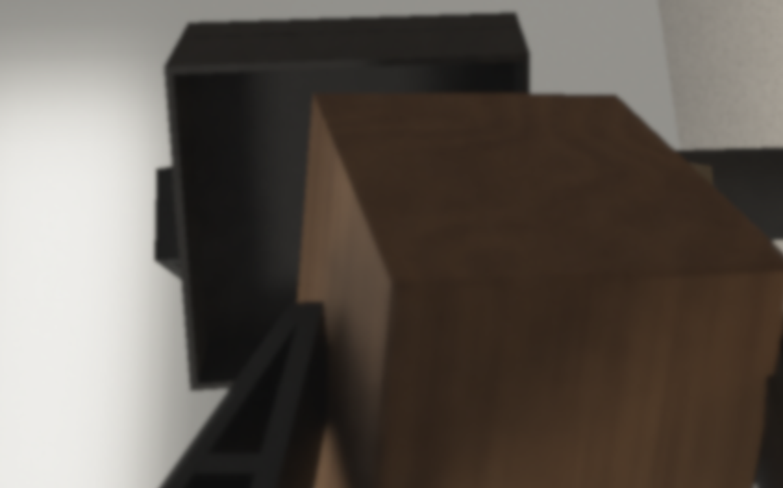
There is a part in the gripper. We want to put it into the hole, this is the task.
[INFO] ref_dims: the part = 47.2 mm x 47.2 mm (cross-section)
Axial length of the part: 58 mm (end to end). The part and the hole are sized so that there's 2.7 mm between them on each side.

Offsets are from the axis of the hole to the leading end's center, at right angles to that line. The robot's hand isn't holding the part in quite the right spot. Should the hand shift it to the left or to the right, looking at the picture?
It should shift it to the left.
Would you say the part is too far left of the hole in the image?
No
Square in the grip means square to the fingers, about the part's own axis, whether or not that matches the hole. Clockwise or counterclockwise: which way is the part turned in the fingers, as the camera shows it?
clockwise
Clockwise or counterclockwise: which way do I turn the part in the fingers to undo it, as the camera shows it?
counterclockwise
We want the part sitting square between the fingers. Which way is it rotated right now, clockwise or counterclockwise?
Right now it's rotated clockwise, by 7°.
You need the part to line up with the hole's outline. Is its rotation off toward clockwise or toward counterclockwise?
It's off toward clockwise.
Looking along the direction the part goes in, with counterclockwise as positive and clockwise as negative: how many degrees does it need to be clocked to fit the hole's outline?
7°
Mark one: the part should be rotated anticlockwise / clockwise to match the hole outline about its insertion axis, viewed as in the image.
anticlockwise
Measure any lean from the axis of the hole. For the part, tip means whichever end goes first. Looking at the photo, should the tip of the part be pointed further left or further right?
It should be pointed further right.
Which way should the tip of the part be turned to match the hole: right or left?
Right
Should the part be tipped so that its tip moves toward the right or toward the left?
Its tip should move toward the right.
